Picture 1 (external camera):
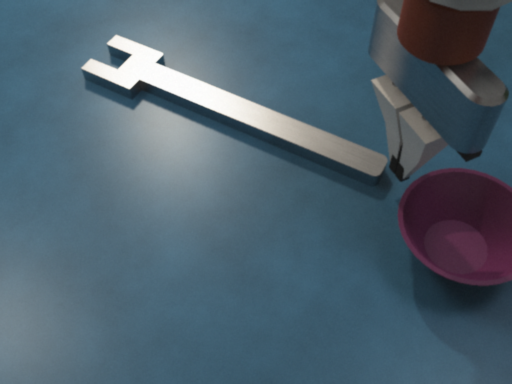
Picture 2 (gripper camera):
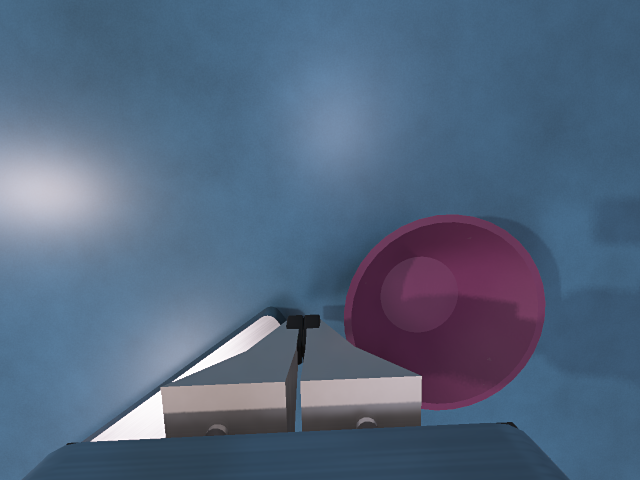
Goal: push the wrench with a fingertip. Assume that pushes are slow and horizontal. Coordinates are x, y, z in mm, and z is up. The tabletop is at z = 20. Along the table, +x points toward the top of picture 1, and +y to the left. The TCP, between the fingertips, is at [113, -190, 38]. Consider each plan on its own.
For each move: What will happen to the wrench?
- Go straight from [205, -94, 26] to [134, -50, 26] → It slides, and turns clockwise by about 30° (seen from above).
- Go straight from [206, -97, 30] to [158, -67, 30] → It slides, and turns clockwise by about 20° (seen from above).
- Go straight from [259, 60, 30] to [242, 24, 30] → It slides along with almost no turn.
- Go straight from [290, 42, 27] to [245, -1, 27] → It slides along with almost no turn.
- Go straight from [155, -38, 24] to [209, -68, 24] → It slides, and turns counterclockwise by about 15° (seen from above).
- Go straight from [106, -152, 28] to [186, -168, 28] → It slides, and turns counterclockwise by about 20° (seen from above).
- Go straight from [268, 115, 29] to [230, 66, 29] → It slides along with almost no turn.
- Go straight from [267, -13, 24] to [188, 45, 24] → It slides, and turns counterclockwise by about 30° (seen from above).
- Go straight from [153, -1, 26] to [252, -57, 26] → It slides, and turns clockwise by about 25° (seen from above).
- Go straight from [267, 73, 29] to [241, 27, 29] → It slides along with almost no turn.
